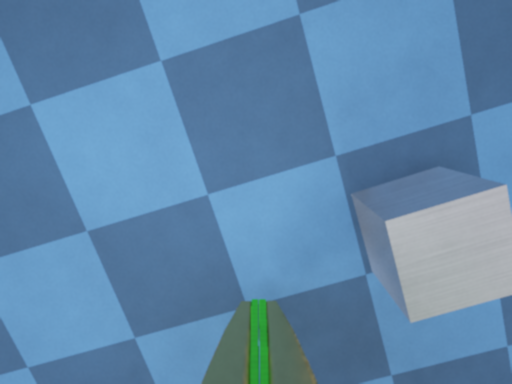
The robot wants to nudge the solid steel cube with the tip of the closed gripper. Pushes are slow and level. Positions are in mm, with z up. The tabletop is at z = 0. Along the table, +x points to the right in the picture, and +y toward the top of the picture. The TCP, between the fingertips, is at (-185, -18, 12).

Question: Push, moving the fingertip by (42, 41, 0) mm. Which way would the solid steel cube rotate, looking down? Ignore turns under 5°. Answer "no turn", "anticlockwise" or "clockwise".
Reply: clockwise

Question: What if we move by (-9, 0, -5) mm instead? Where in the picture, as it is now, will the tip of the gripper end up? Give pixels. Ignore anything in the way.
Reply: (232, 303)
